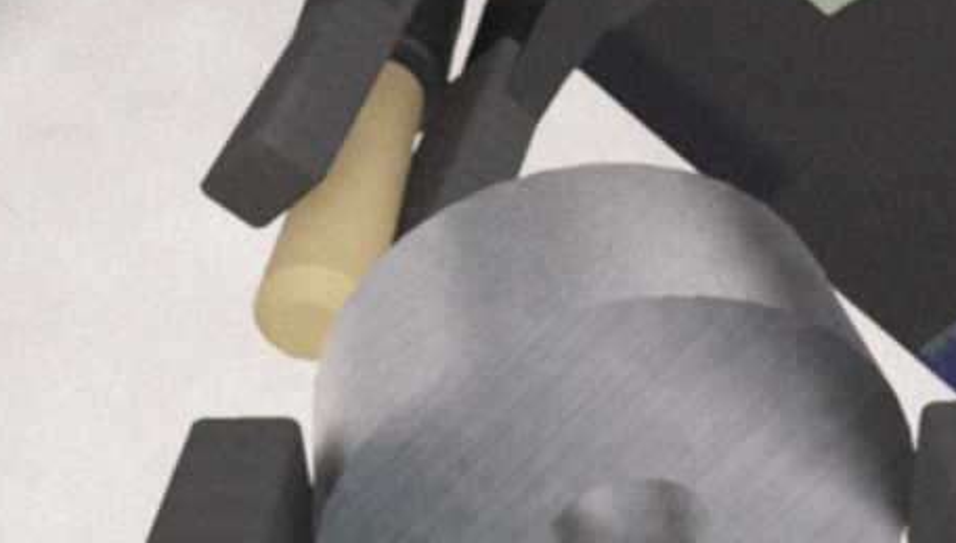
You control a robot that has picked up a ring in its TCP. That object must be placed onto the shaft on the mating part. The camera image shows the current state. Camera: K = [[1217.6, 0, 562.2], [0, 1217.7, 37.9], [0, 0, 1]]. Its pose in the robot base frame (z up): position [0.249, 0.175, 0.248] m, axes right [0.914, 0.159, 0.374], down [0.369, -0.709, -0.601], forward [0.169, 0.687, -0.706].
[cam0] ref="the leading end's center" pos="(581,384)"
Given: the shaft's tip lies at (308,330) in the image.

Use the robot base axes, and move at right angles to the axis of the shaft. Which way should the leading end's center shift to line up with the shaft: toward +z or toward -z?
-z
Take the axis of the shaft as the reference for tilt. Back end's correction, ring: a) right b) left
b
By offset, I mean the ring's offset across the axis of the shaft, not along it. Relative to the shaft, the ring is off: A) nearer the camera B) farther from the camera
A
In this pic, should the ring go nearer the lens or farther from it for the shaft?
Farther
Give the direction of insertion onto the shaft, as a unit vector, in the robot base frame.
[0.00, 0.93, -0.37]
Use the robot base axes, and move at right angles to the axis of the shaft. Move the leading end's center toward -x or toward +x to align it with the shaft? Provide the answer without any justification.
-x
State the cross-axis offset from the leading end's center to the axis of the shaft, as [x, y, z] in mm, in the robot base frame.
[-16.7, -3.3, -8.5]
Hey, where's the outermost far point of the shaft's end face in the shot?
(305,358)
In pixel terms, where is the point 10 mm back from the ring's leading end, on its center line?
(616,507)
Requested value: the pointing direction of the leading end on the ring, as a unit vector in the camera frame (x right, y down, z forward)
[-0.18, -0.44, 0.88]
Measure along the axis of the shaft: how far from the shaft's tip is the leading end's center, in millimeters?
7.0 mm
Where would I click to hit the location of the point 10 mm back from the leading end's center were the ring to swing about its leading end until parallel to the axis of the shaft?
(581,508)
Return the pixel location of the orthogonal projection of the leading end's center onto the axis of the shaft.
(286,401)
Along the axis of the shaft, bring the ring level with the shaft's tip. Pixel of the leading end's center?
(580,314)
